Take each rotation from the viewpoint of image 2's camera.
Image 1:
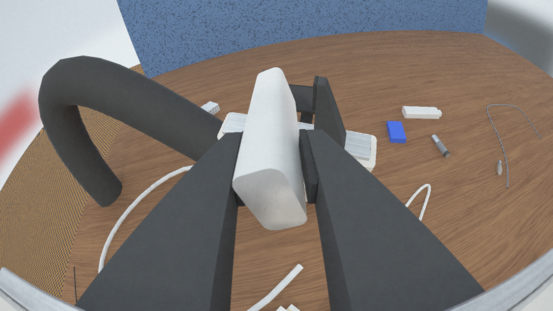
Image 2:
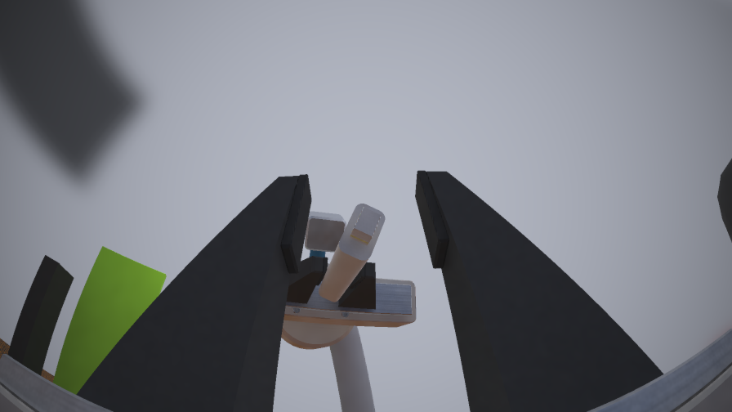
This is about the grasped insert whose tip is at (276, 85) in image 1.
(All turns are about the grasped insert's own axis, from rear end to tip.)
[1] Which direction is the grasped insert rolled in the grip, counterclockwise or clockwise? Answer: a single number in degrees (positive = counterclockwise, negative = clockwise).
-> -21
